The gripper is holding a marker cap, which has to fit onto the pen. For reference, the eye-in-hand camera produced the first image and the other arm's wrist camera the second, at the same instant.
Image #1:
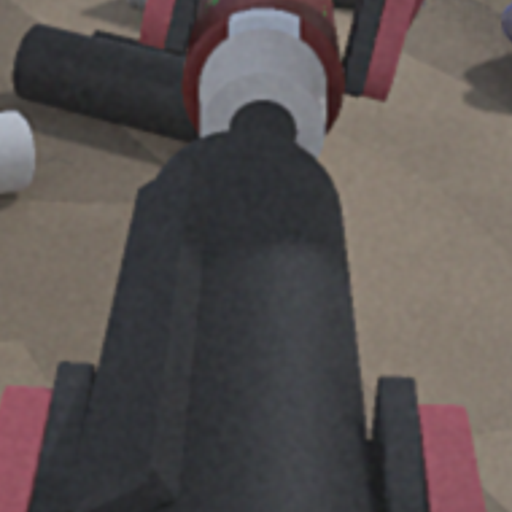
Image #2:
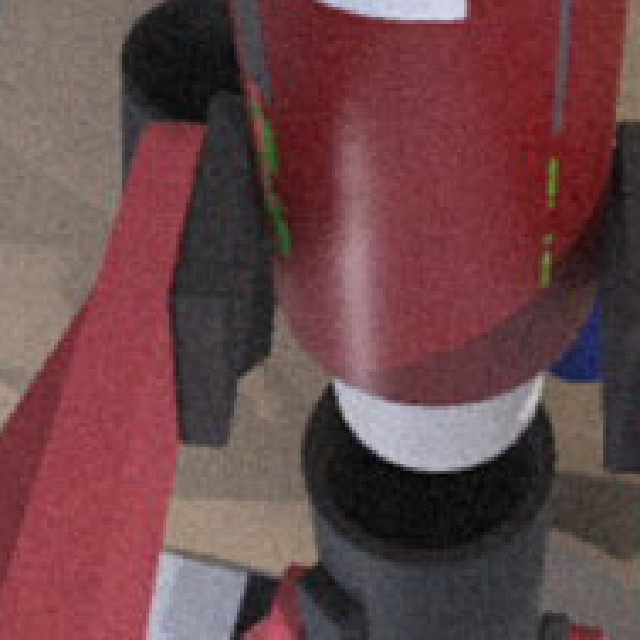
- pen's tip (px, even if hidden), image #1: (262, 164)
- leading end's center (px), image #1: (243, 220)
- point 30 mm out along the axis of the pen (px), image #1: (259, 313)
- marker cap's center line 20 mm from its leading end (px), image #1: (238, 325)
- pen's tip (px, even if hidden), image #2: (440, 441)
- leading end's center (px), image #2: (428, 450)
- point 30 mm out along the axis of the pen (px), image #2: (444, 598)
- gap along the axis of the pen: 7 mm
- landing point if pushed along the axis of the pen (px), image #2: (426, 403)
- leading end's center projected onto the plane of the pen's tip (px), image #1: (244, 189)
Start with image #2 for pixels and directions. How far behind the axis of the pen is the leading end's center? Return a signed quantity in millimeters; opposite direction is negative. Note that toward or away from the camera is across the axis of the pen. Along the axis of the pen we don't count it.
3
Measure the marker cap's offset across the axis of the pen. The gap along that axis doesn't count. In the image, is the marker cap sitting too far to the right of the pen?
No
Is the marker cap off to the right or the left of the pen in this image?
The left
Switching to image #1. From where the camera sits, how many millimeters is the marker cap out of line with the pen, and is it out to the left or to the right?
2 mm, to the left
